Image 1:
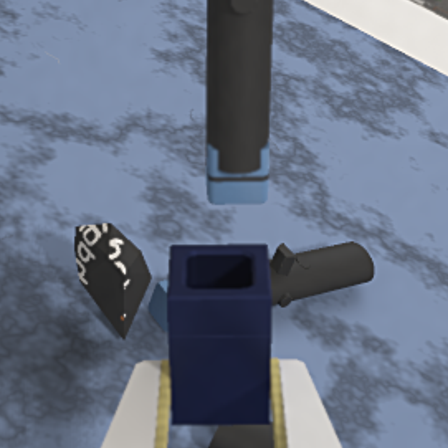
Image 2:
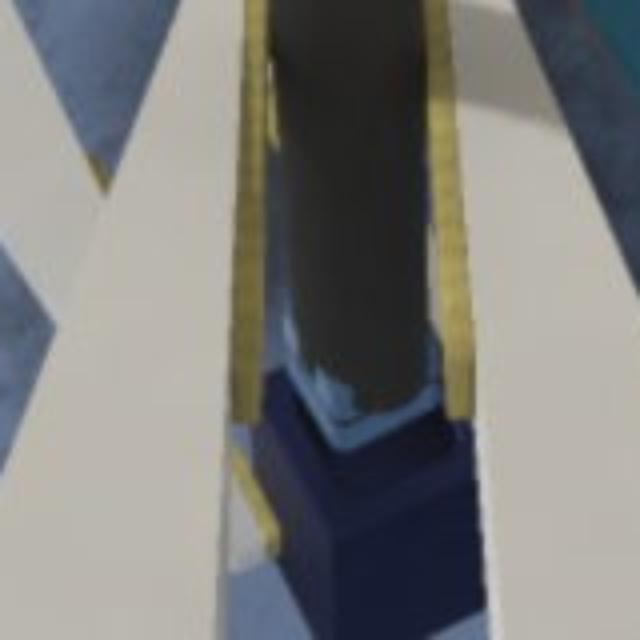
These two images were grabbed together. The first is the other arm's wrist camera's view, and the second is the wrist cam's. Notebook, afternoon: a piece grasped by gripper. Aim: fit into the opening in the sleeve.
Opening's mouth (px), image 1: (219, 269)
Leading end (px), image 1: (236, 190)
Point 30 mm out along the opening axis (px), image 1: (217, 84)
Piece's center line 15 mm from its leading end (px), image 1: (238, 97)
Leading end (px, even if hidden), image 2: (363, 384)
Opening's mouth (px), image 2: (377, 417)
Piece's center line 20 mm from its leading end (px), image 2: (355, 233)
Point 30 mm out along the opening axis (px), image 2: (375, 197)
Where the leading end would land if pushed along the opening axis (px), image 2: (364, 464)
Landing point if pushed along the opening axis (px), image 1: (236, 258)
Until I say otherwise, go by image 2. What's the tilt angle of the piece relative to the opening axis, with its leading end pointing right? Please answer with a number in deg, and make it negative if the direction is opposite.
+1
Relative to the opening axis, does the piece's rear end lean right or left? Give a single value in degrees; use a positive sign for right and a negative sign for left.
-1
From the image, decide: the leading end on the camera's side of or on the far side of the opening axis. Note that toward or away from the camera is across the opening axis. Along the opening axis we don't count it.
Camera's side
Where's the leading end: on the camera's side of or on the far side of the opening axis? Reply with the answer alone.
Camera's side
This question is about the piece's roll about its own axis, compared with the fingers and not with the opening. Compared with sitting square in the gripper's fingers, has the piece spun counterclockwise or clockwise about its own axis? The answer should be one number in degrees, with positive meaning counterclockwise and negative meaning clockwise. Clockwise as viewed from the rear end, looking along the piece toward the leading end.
+28
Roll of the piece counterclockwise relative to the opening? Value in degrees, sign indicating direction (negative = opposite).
+3
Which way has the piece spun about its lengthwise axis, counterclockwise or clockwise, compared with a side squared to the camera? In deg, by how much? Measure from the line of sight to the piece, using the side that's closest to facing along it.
26 deg counterclockwise
